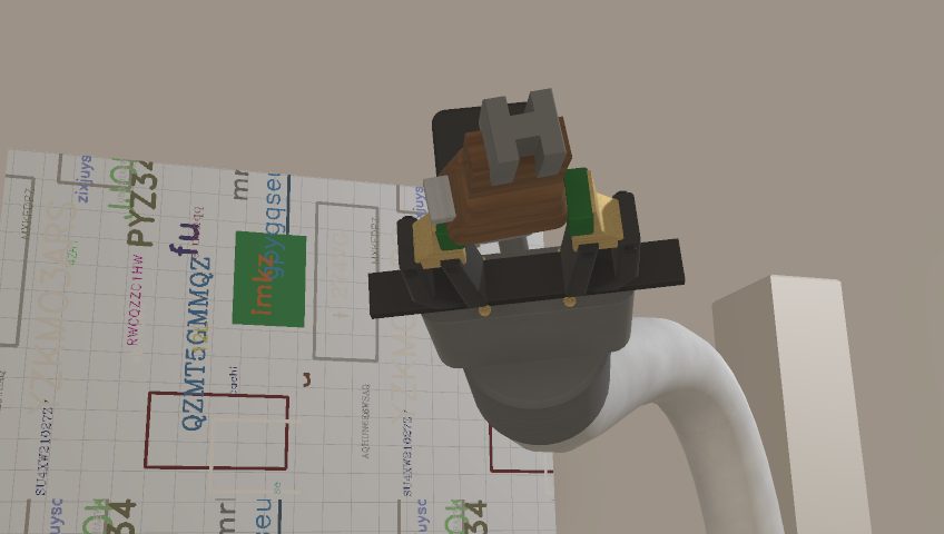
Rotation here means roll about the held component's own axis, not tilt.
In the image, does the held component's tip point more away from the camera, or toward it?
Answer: toward
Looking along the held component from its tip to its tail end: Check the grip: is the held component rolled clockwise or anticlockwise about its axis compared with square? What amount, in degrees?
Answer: anticlockwise, 6 deg
